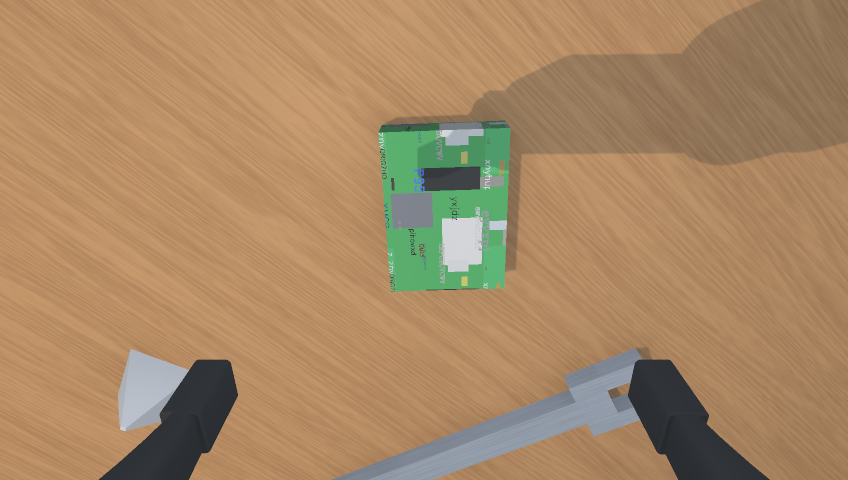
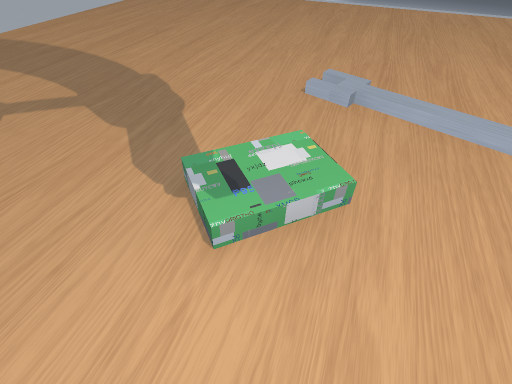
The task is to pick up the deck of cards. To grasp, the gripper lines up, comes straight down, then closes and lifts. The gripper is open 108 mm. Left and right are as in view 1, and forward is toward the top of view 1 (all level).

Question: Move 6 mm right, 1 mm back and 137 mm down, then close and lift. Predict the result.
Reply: It's held firmly, and lifts cleanly.

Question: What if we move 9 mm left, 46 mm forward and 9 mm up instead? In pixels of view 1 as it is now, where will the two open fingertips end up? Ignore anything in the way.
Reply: [141, 240] and [644, 238]

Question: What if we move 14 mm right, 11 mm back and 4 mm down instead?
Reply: [295, 397] and [667, 397]
